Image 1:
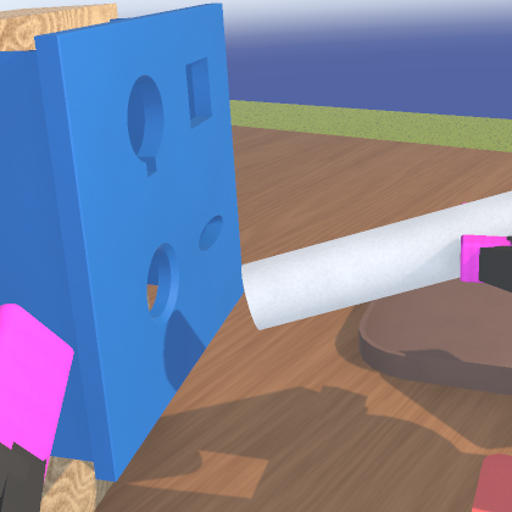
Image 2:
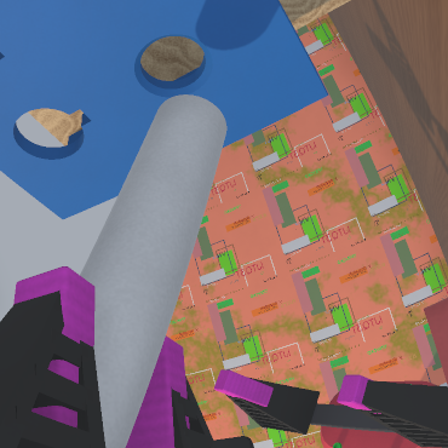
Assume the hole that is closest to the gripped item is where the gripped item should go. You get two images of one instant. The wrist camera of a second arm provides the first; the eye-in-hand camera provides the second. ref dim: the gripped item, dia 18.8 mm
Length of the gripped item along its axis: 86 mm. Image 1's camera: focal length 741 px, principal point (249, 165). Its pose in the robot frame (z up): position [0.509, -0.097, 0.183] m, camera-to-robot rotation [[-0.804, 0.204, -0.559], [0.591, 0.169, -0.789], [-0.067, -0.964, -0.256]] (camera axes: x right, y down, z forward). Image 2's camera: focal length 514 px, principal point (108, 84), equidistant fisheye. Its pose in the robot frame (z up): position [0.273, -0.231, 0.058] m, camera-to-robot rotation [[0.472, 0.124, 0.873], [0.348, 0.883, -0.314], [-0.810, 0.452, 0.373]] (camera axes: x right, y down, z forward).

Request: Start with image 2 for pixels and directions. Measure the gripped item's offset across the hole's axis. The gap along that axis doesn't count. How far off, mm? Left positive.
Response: -2.3 mm
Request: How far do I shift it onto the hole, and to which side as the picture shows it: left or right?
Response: 2.3 mm to the left
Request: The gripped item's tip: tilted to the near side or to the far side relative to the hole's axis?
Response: far side
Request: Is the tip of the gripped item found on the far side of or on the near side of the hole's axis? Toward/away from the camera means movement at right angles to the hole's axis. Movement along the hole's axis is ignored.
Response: near side
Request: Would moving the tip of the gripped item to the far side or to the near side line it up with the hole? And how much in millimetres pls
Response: 0.9 mm to the far side
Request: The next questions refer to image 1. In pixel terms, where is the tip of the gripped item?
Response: (251, 297)
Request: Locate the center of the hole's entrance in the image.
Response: (163, 283)
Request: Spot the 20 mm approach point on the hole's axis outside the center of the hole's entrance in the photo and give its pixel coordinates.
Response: (228, 287)
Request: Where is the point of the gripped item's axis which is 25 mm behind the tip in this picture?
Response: (337, 273)
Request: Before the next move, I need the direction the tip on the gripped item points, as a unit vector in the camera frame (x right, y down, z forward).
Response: [-0.96, 0.28, 0.11]
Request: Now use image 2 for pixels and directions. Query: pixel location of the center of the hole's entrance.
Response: (173, 67)
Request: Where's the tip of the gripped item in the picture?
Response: (191, 124)
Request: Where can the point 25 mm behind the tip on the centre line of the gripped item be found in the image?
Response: (166, 192)
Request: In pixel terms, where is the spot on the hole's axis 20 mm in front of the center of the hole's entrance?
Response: (180, 111)
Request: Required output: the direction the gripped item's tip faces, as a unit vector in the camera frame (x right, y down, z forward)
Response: [0.34, -0.54, 0.77]
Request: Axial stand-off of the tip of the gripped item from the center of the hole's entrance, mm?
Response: 26.5 mm
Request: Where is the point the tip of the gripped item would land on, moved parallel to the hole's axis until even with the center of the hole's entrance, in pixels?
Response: (181, 63)
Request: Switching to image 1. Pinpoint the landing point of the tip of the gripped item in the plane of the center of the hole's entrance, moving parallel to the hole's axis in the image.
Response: (164, 291)
